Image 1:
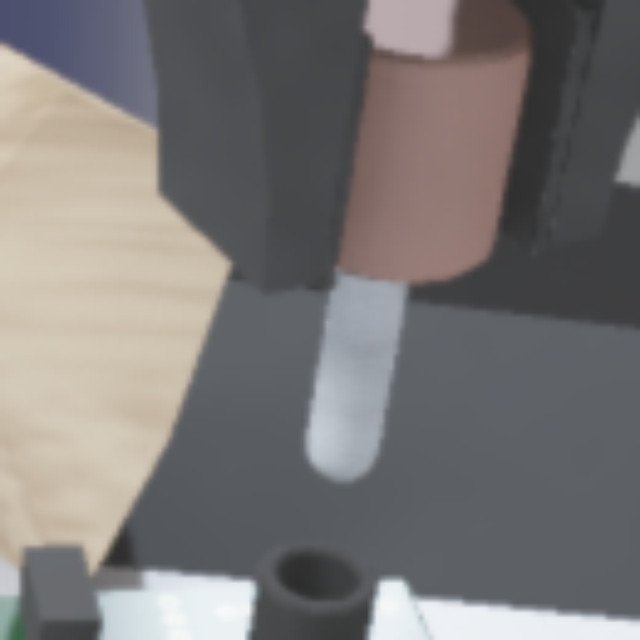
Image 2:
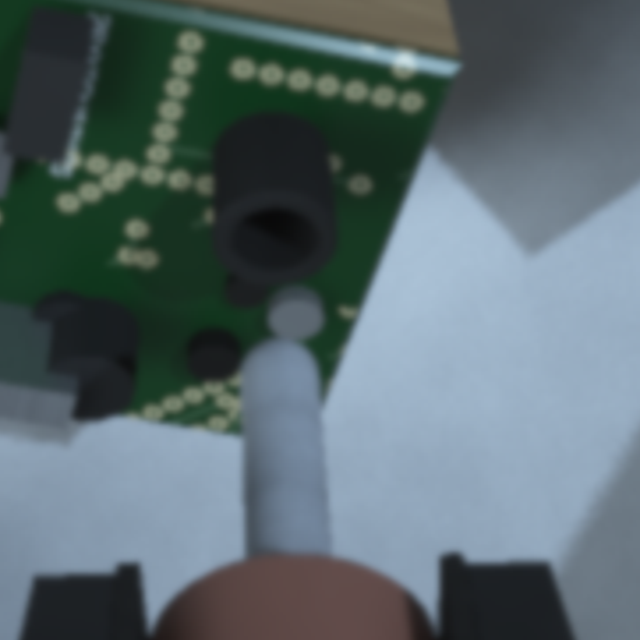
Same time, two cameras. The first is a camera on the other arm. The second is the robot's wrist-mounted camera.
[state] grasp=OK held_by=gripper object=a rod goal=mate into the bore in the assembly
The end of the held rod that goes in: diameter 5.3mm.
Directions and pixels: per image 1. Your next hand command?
It's lined up and straight, so push it straight in.
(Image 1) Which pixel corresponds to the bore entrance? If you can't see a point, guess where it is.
[318, 574]
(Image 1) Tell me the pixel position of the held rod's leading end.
[337, 474]
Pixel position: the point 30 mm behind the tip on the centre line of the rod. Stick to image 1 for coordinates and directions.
[399, 106]
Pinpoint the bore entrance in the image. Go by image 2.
[275, 243]
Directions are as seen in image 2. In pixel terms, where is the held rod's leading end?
[278, 348]
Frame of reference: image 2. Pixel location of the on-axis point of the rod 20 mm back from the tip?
[292, 629]
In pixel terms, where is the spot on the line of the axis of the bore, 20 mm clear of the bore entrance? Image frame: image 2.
[286, 476]
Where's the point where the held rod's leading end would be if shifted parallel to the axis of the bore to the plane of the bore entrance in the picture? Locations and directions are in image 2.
[273, 247]
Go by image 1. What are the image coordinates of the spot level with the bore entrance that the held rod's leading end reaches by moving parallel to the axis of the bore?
[320, 577]
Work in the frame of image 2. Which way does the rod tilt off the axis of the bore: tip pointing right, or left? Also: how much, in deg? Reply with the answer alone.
0°
